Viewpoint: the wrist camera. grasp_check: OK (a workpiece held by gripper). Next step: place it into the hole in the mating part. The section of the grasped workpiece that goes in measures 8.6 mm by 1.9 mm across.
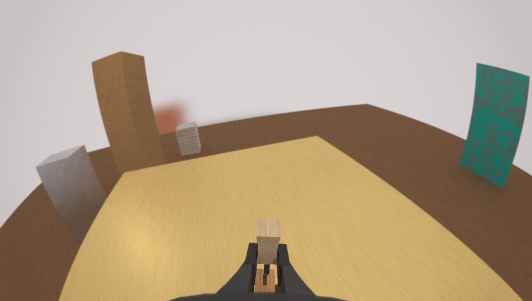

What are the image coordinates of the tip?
(266, 271)

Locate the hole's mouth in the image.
(264, 279)

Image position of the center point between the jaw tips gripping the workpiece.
(267, 253)

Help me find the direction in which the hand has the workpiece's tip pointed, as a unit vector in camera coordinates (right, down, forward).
[-0.02, 0.93, 0.37]

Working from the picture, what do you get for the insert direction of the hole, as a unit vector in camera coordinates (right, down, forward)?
[-0.06, 0.93, 0.37]

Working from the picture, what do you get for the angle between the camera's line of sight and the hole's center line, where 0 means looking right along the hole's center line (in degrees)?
31°

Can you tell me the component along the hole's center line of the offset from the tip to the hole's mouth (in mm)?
14.3 mm

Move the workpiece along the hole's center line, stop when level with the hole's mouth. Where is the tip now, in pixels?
(265, 281)

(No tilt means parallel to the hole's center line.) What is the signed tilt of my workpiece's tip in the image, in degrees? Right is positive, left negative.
2°

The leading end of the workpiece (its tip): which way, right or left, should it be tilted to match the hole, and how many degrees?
Left, 2°

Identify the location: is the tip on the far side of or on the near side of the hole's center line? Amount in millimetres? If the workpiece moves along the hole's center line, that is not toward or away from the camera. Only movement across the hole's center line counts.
near side, 1.5 mm
